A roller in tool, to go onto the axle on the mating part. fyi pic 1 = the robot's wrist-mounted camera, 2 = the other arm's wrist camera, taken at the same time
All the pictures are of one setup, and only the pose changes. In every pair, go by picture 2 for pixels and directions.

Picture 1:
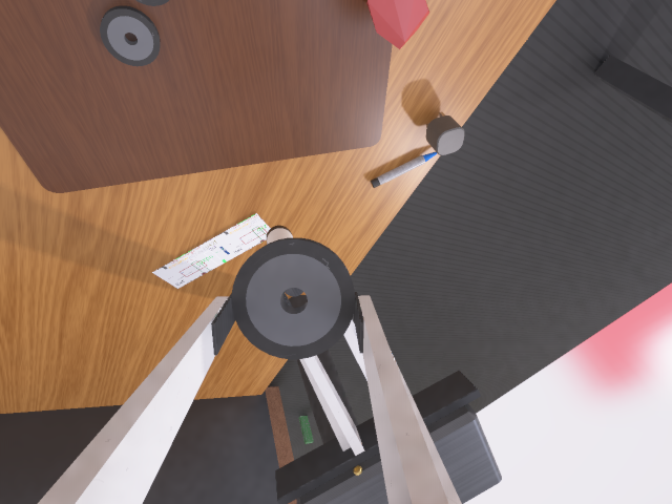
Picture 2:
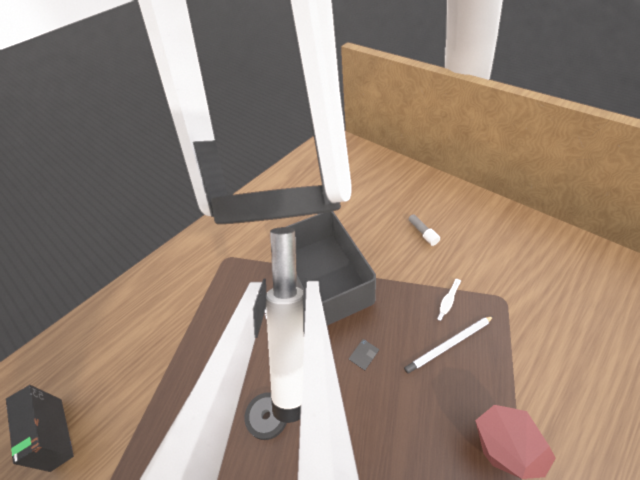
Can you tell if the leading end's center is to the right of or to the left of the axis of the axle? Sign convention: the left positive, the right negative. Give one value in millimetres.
+1.1
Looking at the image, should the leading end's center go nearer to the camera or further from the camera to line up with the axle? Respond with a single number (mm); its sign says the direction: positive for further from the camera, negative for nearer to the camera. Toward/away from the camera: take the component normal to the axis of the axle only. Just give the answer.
+1.3
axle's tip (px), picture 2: (282, 230)
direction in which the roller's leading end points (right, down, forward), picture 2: [0.11, 0.99, 0.13]

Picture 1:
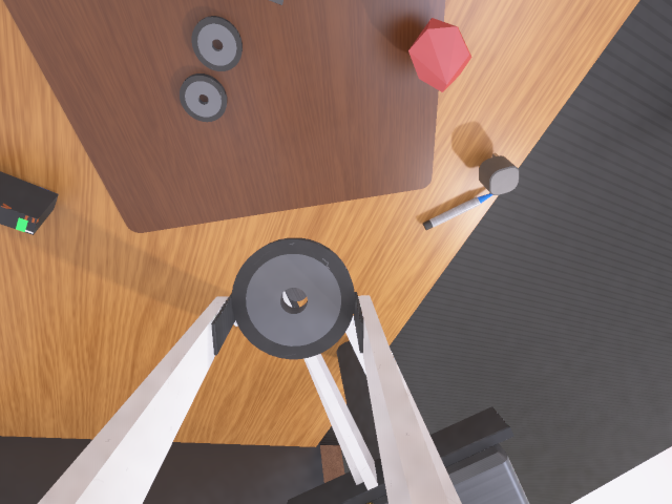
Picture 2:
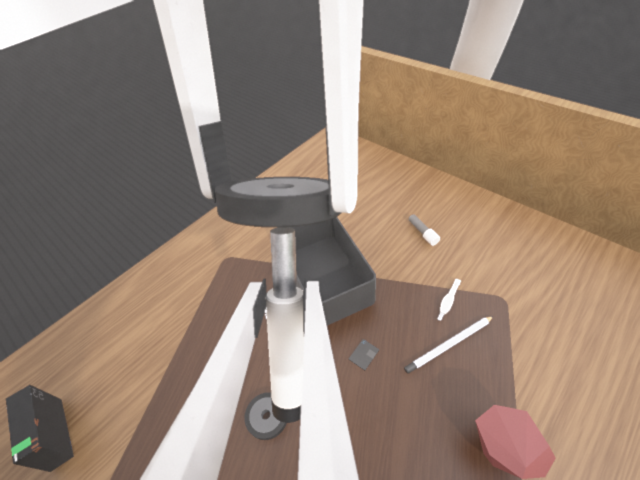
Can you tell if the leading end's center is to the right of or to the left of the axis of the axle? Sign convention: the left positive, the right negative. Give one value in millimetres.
0.0
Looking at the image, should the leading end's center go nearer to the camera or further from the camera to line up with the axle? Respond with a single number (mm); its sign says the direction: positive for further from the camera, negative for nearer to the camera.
0.0
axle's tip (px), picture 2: (282, 230)
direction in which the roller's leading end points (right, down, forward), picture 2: [0.00, 0.94, 0.33]

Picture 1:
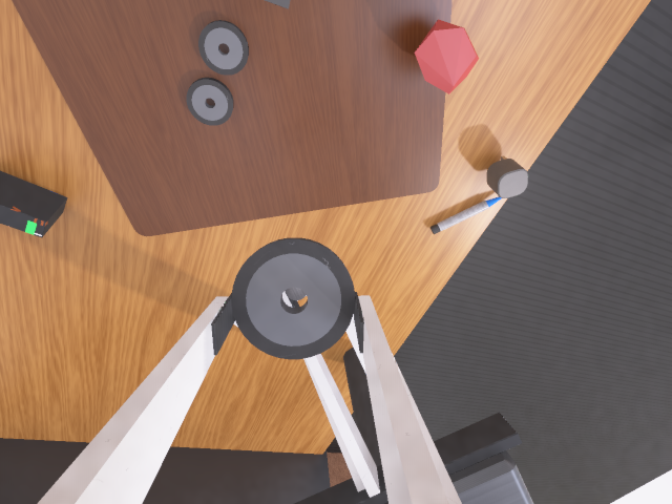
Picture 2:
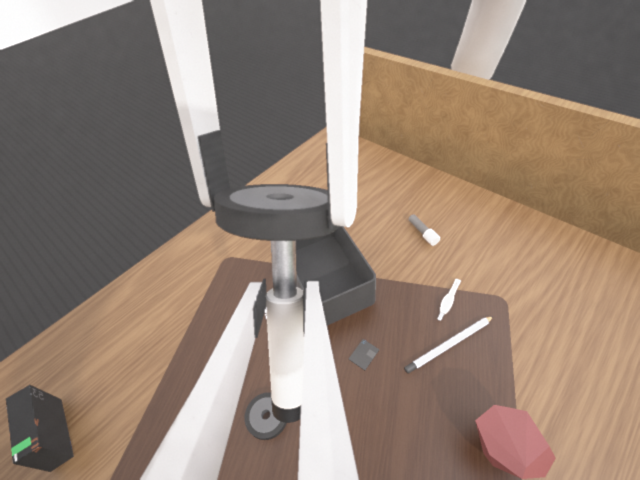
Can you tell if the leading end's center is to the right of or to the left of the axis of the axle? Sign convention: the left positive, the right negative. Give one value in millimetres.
+0.7
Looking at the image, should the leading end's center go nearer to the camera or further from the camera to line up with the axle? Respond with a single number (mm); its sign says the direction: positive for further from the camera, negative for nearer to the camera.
+1.3
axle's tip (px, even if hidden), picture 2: (282, 230)
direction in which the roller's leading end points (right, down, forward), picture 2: [-0.04, 0.93, 0.35]

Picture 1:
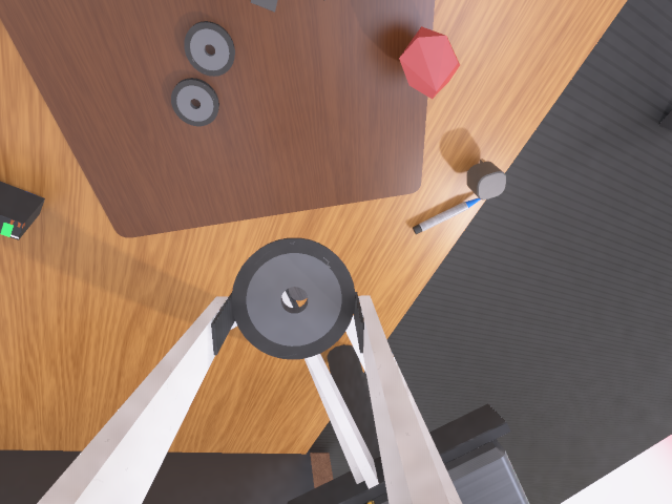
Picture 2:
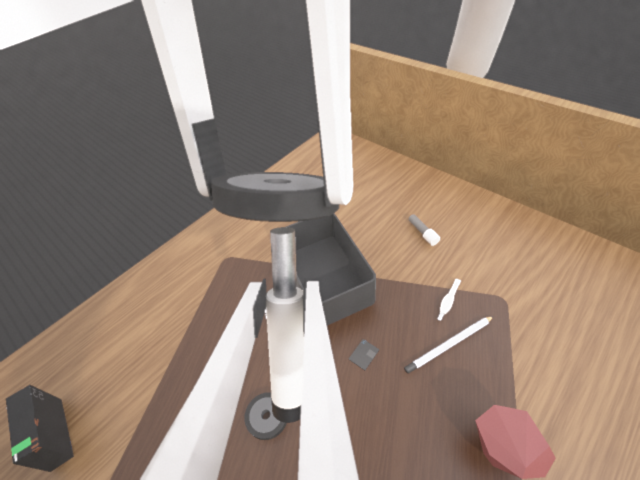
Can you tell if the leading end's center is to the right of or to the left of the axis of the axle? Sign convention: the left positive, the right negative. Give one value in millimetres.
+1.5
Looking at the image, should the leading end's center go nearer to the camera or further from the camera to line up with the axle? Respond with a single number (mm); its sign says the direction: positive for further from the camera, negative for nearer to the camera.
-0.8
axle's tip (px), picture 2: (282, 230)
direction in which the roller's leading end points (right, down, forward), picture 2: [-0.04, 0.94, 0.33]

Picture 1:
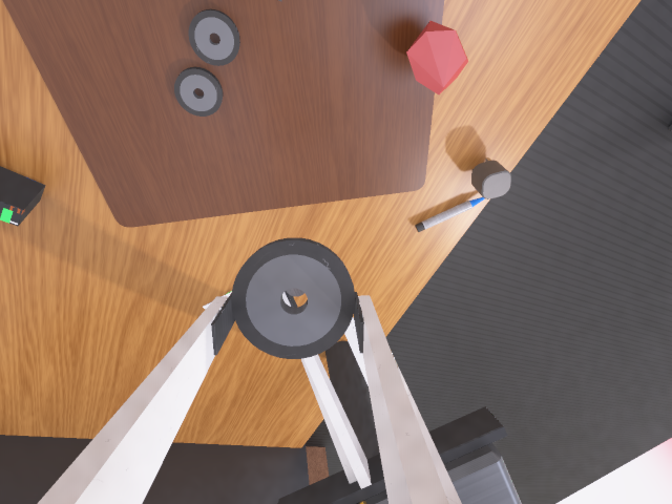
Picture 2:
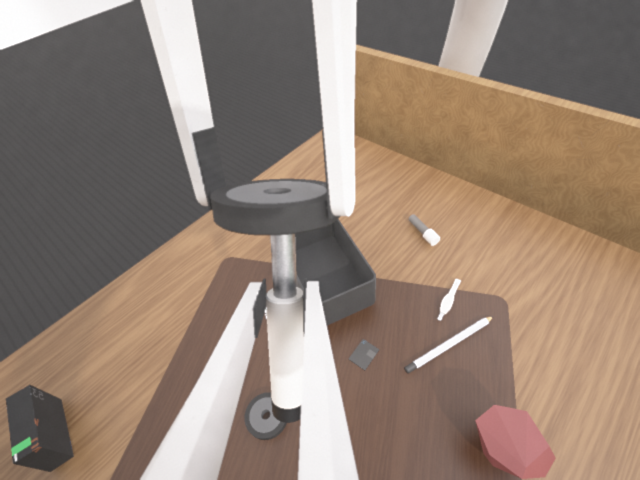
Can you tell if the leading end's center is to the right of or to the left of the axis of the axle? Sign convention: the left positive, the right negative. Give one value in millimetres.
+1.2
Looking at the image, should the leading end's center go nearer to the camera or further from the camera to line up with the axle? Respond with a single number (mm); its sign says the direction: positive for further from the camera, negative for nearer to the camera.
+2.1
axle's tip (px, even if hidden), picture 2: (282, 230)
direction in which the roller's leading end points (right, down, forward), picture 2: [0.01, 0.93, 0.36]

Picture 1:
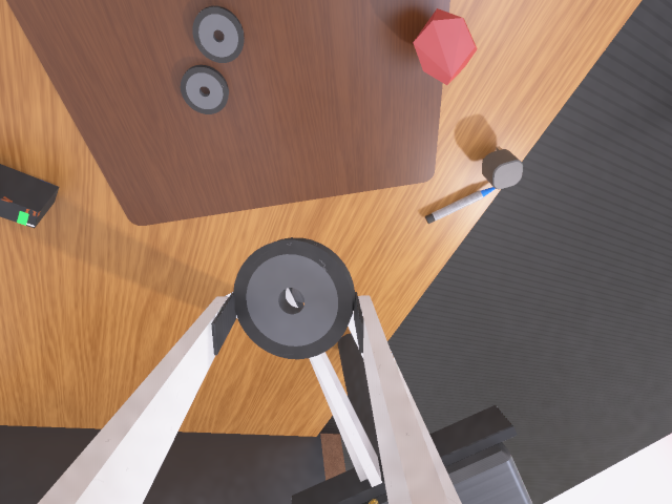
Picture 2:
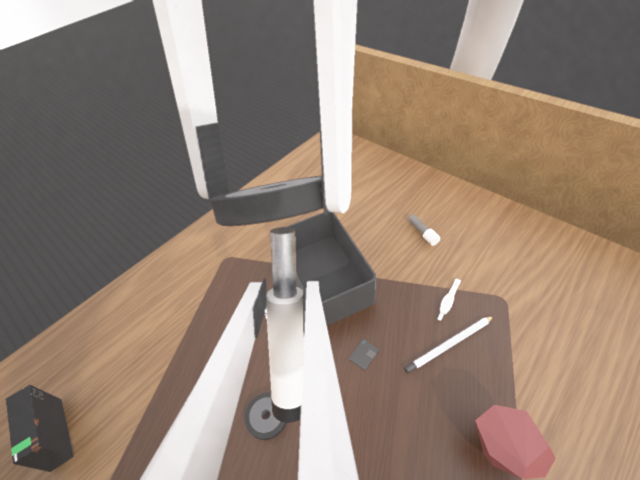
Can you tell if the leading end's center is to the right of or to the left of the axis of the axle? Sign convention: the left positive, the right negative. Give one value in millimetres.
+1.1
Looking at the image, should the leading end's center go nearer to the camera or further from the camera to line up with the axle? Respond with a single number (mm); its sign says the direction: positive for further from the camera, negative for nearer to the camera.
-1.5
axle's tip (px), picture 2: (282, 230)
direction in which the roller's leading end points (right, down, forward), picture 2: [0.18, 0.95, 0.25]
